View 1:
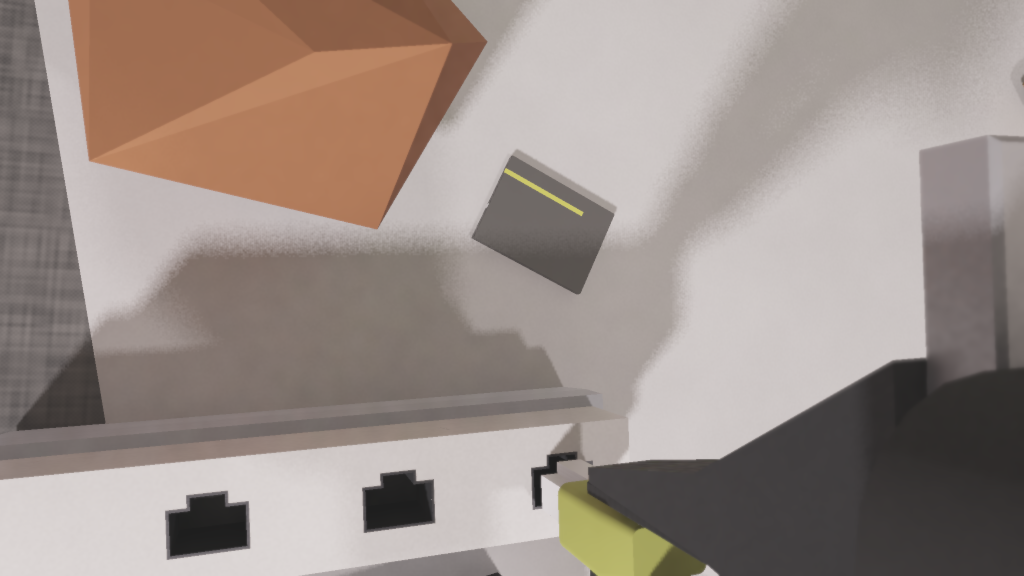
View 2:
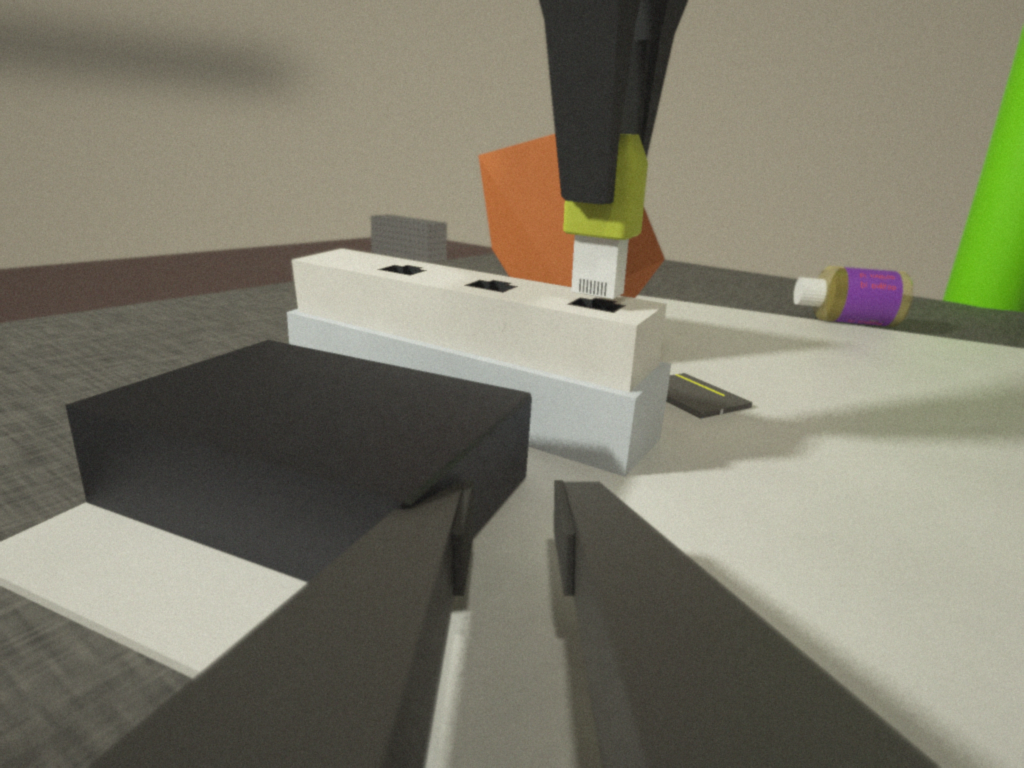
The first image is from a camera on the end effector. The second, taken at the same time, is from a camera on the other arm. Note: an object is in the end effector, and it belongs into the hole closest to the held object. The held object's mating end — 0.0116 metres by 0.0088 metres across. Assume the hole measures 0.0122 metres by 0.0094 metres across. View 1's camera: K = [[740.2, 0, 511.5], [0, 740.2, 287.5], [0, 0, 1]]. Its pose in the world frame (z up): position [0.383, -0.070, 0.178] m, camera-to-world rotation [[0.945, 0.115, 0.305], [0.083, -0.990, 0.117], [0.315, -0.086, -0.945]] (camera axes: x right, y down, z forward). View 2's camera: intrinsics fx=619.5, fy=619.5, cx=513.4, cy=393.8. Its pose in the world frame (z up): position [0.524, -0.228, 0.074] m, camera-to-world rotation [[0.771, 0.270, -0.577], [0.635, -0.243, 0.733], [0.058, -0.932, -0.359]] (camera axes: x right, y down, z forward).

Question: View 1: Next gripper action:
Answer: It's lined up and straight, so slide it straight in.
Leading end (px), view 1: (569, 488)
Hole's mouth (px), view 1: (563, 484)
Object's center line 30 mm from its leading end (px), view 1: (644, 535)
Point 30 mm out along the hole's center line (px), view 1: (635, 529)
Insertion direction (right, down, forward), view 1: [-0.32, 0.01, 0.95]
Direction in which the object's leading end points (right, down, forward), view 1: [-0.32, 0.01, 0.95]
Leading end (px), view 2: (597, 293)
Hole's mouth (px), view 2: (596, 305)
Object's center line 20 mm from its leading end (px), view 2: (603, 212)
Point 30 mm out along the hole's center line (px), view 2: (605, 183)
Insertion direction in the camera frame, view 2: [-0.02, 0.91, 0.42]
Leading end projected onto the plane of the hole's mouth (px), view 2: (596, 305)
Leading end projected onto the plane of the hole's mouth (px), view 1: (563, 484)
